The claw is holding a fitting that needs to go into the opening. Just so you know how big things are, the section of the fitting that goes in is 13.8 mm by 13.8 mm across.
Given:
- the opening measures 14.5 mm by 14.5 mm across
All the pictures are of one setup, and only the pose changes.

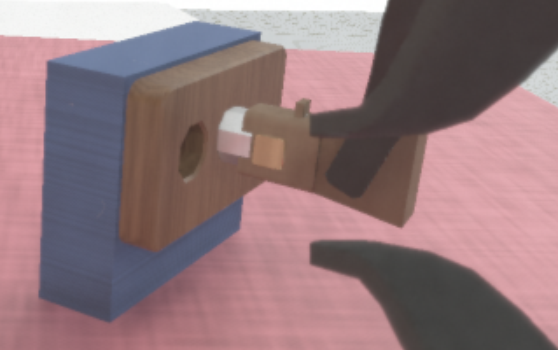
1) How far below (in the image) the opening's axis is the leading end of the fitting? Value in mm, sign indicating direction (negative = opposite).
-6.8
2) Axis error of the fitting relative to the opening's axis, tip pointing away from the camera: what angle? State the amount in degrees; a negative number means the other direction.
-3
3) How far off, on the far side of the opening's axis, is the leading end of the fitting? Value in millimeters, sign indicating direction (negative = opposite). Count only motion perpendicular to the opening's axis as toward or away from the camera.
-3.7

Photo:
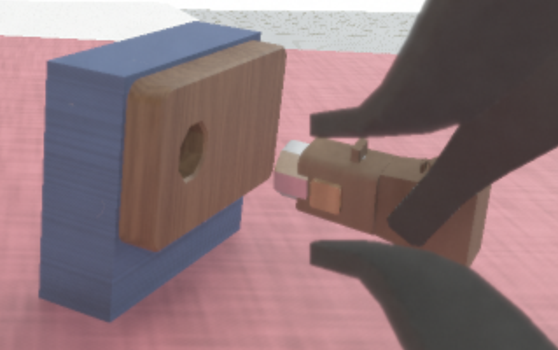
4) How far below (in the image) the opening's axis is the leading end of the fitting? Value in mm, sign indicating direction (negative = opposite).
-1.7
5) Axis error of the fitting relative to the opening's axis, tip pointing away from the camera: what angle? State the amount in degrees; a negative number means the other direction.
2
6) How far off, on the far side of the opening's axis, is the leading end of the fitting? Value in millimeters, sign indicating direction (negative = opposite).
-1.0

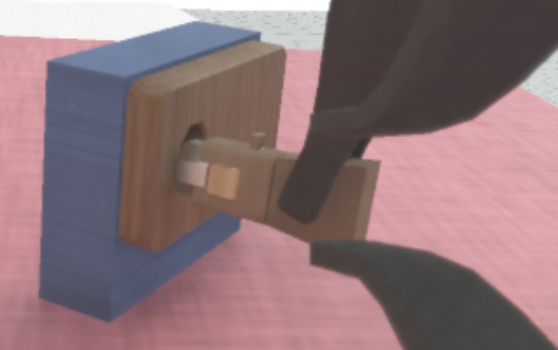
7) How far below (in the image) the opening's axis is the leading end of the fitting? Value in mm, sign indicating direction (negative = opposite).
4.0
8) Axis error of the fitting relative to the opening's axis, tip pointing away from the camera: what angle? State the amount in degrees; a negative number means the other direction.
-1
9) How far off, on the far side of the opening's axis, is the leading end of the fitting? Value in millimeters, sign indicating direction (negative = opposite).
-3.8

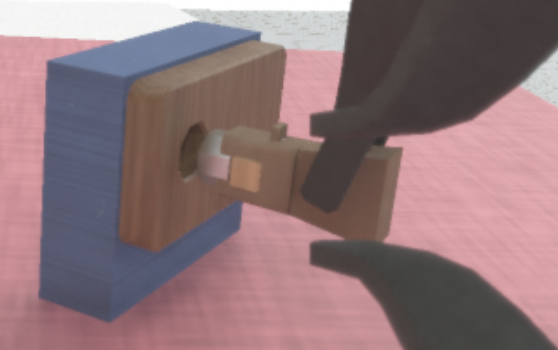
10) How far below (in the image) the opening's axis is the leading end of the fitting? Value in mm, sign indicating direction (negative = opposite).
0.0
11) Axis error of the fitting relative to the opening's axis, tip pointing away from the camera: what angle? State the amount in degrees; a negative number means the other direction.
0
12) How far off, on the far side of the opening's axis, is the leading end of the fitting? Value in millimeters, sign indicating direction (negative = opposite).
0.0

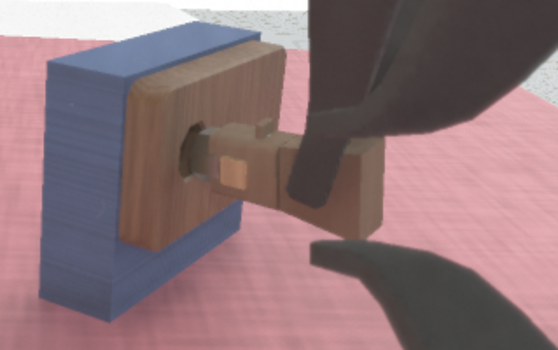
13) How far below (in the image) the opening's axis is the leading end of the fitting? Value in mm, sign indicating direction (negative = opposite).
-0.3
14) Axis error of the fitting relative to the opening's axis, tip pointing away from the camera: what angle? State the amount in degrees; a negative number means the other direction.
9
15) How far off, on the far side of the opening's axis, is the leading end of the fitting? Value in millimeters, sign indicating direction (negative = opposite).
2.2

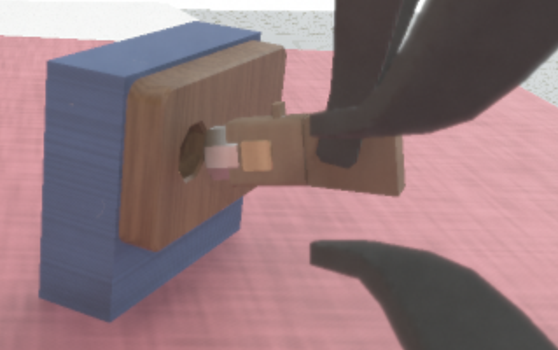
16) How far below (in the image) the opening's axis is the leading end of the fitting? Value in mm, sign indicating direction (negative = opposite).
-0.9
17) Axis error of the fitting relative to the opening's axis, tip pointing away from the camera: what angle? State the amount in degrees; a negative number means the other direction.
-4
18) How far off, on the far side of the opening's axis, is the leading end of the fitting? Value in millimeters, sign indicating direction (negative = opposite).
2.7

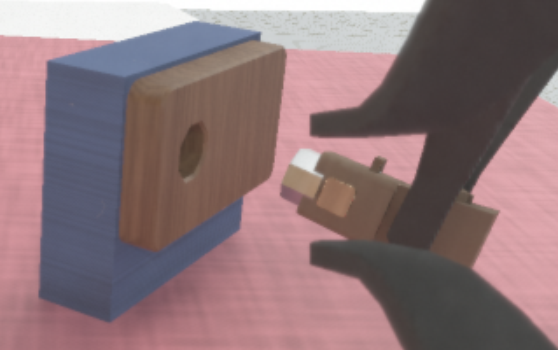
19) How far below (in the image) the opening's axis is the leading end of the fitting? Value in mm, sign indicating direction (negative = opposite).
-1.0
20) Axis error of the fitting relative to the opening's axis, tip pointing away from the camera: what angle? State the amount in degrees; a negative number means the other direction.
-4
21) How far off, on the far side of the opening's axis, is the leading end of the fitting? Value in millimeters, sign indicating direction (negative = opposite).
3.0
